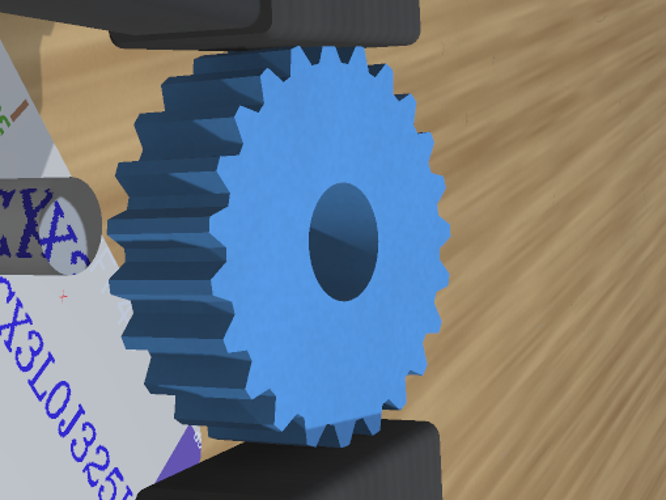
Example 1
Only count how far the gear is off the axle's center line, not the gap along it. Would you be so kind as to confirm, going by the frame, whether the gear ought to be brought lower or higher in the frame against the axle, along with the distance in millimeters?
Higher, 2 mm
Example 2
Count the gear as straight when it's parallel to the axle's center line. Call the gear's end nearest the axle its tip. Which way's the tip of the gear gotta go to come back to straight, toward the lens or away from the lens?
Toward
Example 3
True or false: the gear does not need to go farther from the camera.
True
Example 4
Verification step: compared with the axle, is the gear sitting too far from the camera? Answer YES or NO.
YES
